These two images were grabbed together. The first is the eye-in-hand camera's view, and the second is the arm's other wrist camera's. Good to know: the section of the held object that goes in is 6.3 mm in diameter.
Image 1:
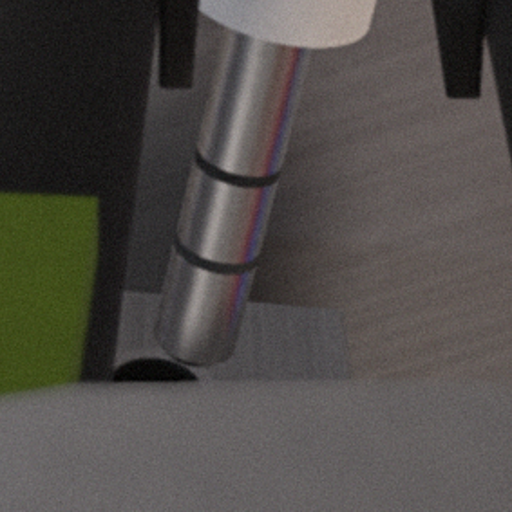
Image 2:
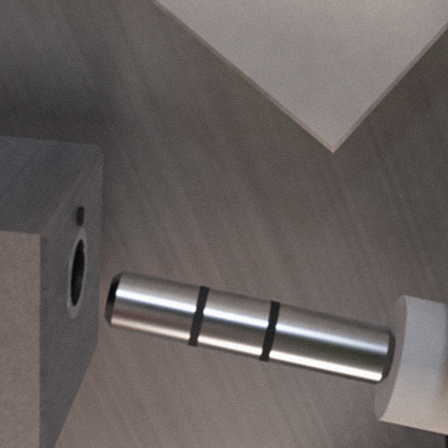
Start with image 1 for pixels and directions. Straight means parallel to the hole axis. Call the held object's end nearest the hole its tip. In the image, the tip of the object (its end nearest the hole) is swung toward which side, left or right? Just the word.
left
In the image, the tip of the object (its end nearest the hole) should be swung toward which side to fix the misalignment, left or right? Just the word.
right
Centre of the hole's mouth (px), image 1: (155, 384)
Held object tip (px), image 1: (191, 349)
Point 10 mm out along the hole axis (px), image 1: (164, 274)
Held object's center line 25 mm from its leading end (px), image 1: (261, 64)
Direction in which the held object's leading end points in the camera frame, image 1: [-0.15, 0.91, 0.38]
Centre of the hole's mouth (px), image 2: (77, 272)
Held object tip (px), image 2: (109, 297)
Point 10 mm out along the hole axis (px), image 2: (173, 282)
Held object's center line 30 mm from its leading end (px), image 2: (390, 357)
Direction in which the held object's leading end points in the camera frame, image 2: [-0.98, -0.21, -0.03]
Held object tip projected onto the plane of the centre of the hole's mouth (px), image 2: (77, 294)
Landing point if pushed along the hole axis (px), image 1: (188, 386)
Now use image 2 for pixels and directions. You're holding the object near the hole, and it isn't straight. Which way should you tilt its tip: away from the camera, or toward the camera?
away
